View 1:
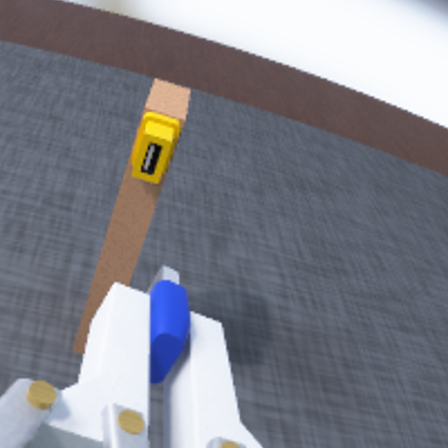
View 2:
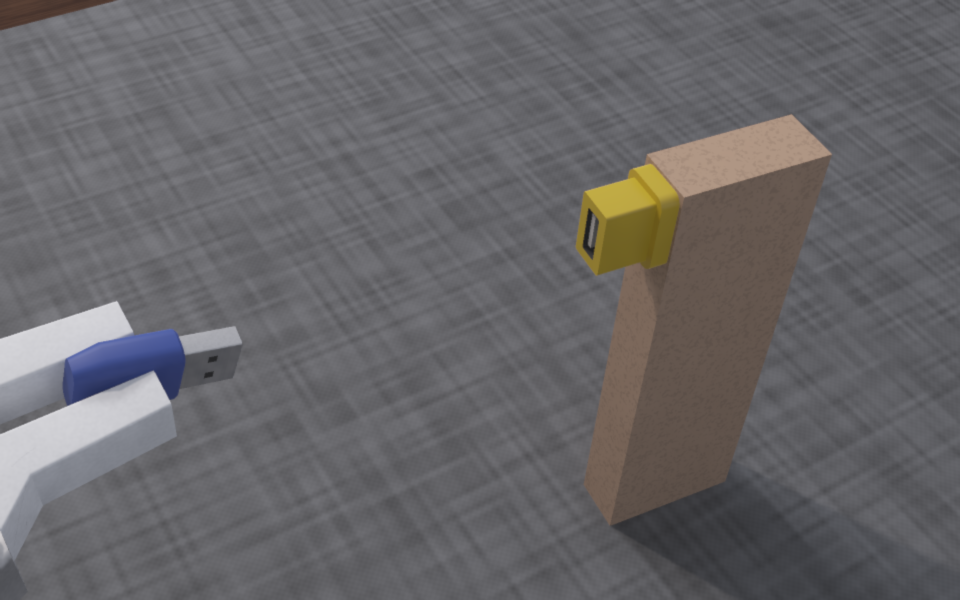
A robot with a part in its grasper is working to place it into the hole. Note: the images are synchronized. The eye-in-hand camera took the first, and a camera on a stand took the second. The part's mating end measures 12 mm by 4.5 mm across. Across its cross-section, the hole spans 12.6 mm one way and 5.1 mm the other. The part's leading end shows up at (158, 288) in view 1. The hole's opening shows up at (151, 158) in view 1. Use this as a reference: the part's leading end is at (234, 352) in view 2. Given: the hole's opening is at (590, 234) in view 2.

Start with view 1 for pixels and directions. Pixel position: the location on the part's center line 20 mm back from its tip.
(159, 328)
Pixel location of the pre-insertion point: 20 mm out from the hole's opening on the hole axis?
(145, 182)
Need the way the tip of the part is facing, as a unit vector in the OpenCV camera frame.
[0.00, -0.46, 0.89]
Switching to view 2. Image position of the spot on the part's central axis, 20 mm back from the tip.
(134, 372)
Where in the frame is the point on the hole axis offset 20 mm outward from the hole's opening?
(512, 257)
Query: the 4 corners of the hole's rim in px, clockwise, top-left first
(588, 206), (599, 220), (592, 261), (582, 247)
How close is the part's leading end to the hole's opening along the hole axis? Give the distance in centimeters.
8.6 cm
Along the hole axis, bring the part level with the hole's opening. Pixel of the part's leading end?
(614, 238)
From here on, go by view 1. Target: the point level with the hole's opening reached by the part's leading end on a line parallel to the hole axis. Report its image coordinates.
(181, 150)
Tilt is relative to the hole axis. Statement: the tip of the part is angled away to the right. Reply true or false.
false
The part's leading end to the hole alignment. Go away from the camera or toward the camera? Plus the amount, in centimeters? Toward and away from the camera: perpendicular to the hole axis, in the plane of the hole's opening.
0.6 cm away
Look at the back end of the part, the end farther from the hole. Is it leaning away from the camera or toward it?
Toward it
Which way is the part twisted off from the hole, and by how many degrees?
Clockwise, 10°
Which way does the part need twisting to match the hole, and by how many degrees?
Counterclockwise, 10°
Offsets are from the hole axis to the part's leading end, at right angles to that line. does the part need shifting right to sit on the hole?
no
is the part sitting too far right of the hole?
yes
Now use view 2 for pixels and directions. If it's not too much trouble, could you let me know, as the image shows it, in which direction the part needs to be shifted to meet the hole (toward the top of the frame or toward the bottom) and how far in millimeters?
Toward the top of the frame, 3 mm
